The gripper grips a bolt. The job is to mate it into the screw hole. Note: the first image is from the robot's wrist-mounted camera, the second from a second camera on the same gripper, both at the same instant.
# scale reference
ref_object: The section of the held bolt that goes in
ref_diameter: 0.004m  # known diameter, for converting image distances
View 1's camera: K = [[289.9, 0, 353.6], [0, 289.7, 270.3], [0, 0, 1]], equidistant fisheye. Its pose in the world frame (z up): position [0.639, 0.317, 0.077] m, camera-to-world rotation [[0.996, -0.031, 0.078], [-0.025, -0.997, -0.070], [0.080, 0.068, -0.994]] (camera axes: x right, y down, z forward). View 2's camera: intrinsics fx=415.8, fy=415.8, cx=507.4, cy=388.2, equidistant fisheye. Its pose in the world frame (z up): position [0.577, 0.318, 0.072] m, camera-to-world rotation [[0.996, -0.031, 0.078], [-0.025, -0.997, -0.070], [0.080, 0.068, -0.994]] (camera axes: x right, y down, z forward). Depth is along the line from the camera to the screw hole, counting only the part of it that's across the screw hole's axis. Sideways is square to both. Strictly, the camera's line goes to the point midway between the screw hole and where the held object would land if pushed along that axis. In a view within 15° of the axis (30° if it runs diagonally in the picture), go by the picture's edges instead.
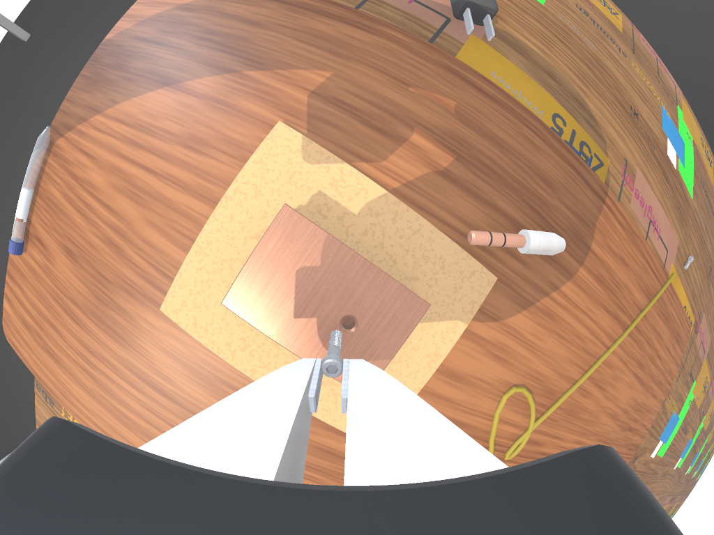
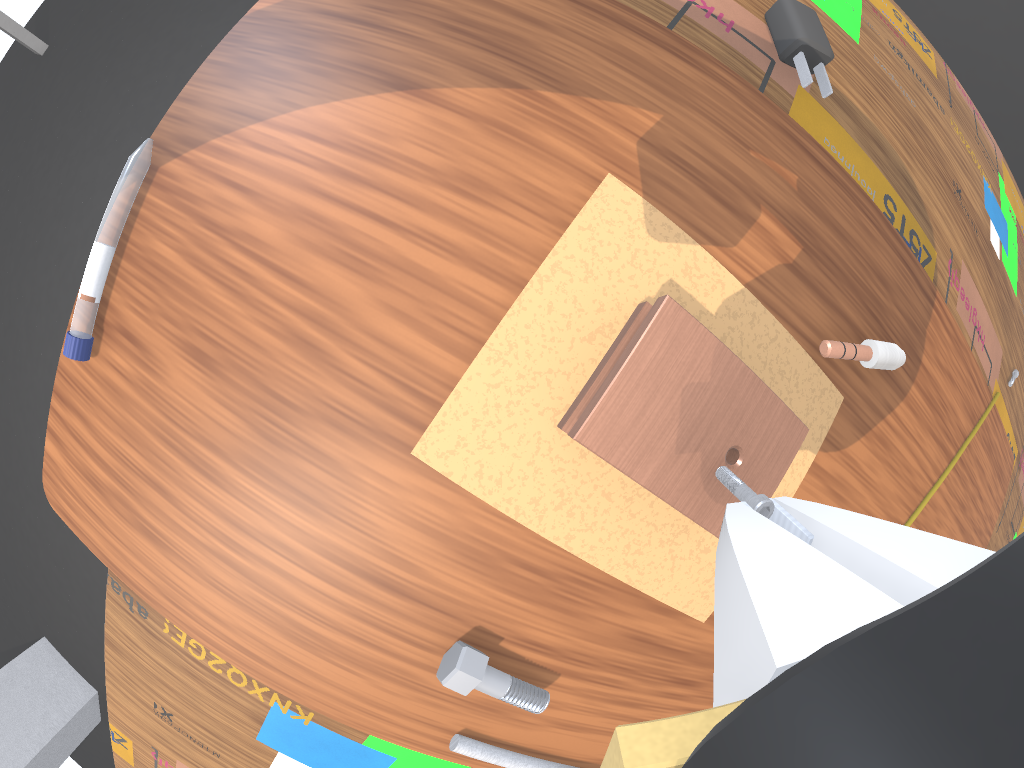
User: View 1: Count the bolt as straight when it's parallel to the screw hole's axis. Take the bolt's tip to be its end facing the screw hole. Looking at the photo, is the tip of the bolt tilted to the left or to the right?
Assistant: To the right.
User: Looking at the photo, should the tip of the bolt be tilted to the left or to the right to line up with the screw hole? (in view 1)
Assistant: To the left.
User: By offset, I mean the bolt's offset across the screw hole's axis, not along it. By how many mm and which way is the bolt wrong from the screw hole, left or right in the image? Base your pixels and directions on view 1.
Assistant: 5 mm left
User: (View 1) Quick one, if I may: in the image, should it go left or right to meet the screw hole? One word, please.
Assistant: right
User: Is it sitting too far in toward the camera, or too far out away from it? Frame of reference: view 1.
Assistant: Too far out away from it
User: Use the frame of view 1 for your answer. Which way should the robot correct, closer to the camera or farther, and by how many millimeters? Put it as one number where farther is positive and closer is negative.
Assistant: -3 mm
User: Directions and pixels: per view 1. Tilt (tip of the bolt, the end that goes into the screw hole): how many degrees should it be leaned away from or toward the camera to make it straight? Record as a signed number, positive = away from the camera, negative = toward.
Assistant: 9°
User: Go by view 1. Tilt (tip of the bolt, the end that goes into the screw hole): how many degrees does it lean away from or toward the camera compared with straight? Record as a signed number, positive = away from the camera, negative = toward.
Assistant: -9°
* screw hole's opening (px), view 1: [348, 323]
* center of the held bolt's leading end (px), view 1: [336, 334]
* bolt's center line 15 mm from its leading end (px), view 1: [333, 356]
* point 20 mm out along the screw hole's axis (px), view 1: [353, 341]
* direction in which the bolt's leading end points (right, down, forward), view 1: [0.00, -0.23, 0.97]
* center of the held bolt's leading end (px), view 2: [721, 472]
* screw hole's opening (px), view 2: [734, 457]
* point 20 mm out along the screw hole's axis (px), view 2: [781, 475]
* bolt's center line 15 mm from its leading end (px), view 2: [748, 497]
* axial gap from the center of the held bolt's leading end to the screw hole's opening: 0 mm
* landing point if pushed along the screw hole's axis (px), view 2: [720, 471]
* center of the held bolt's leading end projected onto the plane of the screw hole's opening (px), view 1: [336, 334]
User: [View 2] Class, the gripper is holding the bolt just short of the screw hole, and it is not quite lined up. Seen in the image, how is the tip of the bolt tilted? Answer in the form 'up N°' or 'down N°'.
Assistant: up 11°
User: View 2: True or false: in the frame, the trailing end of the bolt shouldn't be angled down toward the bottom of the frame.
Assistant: True
